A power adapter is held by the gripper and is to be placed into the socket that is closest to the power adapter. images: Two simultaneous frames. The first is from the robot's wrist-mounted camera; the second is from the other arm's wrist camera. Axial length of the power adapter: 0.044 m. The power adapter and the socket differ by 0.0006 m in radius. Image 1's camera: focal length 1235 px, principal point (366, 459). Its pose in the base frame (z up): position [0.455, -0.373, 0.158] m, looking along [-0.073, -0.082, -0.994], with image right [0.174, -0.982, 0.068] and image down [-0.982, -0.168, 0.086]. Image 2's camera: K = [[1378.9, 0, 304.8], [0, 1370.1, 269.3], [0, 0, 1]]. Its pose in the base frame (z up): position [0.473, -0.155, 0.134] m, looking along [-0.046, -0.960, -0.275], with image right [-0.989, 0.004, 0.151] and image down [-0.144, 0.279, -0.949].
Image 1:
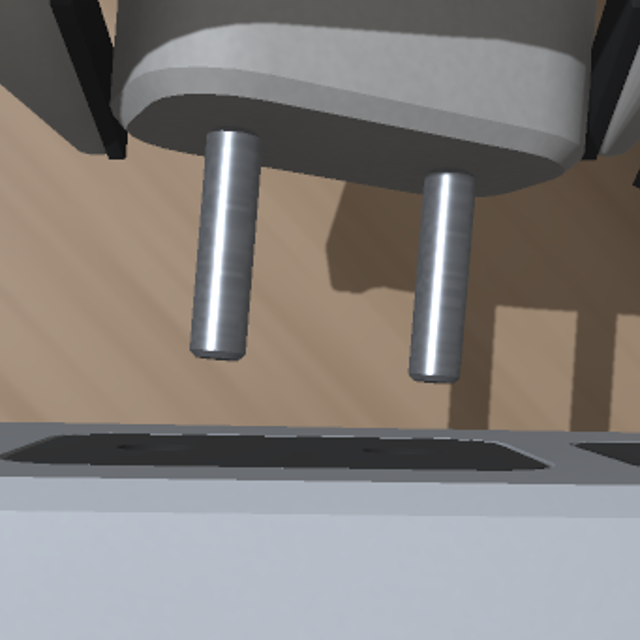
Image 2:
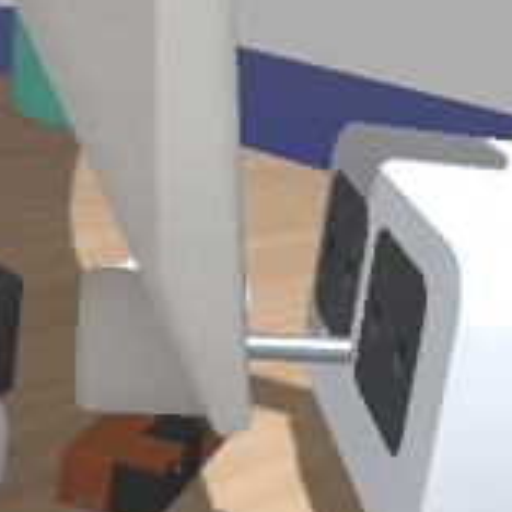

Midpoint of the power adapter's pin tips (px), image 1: (329, 371)
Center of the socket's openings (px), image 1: (280, 449)
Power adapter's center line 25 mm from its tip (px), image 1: (354, 63)
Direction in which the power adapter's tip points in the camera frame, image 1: [-0.08, 1.00, 0.01]
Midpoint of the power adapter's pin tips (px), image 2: (343, 350)
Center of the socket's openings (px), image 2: (386, 337)
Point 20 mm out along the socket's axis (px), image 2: (270, 326)
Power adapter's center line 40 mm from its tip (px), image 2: (107, 338)
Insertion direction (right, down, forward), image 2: [0.98, 0.10, 0.19]
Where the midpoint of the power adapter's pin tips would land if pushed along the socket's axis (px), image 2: (377, 353)
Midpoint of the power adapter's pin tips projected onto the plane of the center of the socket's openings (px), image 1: (328, 445)
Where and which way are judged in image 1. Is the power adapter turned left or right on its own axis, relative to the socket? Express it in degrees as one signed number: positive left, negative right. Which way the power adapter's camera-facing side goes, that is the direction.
-20
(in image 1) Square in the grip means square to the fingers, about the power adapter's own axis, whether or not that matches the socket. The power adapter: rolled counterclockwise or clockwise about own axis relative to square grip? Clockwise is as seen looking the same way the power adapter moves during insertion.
Counterclockwise
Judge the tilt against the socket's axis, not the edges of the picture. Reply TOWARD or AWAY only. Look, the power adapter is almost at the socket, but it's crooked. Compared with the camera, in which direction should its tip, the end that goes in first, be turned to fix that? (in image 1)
AWAY
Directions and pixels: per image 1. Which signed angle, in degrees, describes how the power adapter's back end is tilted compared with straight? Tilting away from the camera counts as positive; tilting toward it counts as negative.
+4°
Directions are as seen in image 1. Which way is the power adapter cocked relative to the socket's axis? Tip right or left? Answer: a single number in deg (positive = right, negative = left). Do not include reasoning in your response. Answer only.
-4
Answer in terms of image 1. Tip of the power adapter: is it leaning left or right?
Left.
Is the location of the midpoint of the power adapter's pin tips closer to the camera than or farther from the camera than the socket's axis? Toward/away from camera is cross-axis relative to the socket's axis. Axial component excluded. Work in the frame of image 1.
Farther
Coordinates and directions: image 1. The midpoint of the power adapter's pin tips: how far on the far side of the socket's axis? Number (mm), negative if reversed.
4.4
